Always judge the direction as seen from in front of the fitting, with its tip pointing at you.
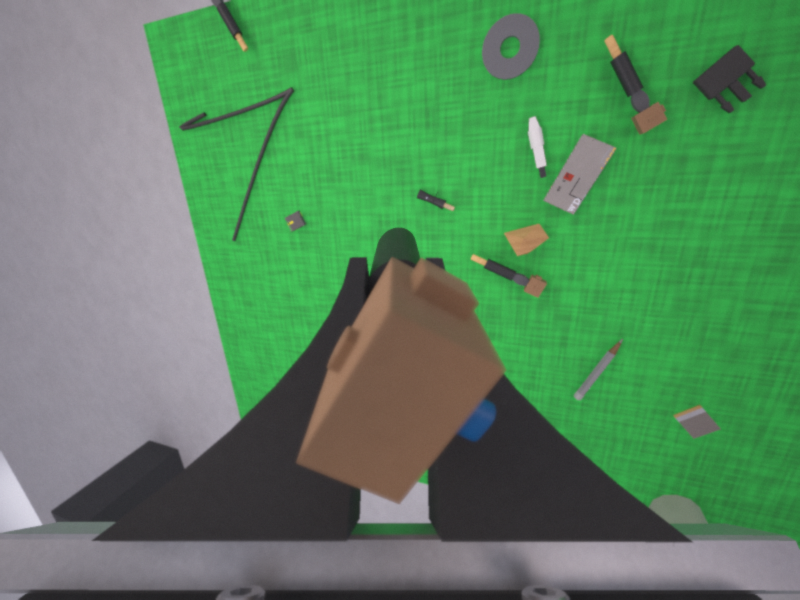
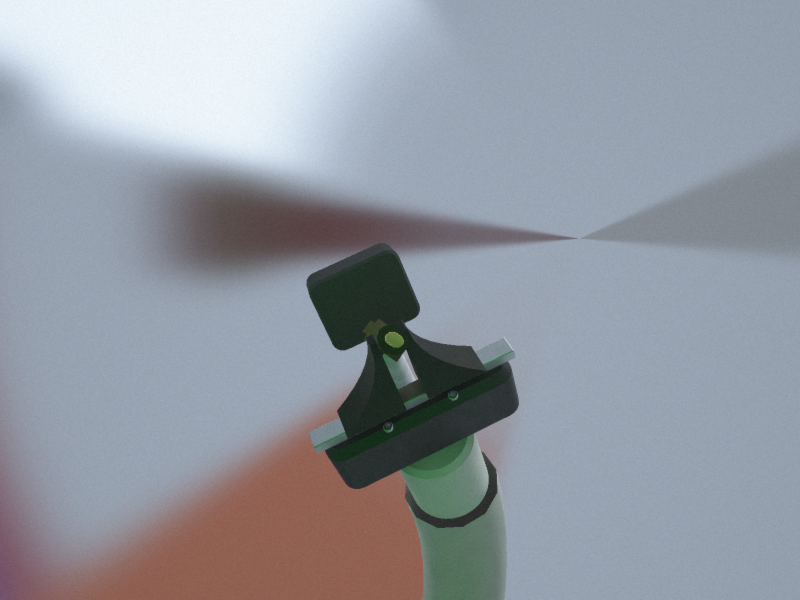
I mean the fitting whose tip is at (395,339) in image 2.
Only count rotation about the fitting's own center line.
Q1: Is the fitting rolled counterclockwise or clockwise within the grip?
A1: Counterclockwise
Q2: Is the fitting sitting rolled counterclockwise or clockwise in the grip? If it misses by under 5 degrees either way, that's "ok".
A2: Counterclockwise
